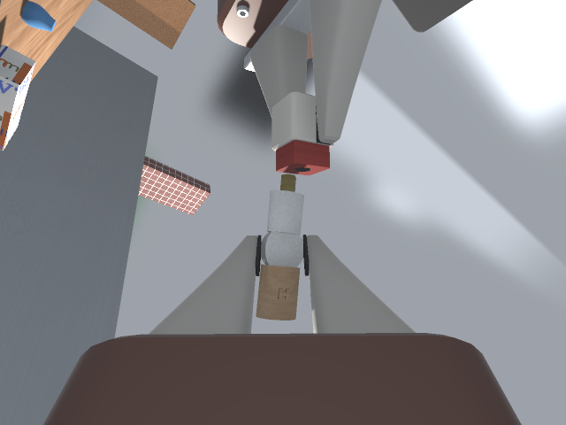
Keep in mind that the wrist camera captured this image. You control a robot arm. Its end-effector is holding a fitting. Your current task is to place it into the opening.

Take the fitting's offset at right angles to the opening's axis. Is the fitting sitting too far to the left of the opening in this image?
Yes
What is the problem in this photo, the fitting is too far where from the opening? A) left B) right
A
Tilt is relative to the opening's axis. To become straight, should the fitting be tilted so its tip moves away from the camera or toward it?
It should be tilted so its tip moves toward the camera.
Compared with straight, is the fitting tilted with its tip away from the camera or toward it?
It's tilted with its tip away from the camera.
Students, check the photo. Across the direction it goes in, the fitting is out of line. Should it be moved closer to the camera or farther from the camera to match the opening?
Closer
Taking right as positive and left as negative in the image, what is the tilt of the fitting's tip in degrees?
5°
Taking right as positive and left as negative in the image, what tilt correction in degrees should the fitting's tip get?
-5°
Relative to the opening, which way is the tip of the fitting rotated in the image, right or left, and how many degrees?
Right, 5 degrees
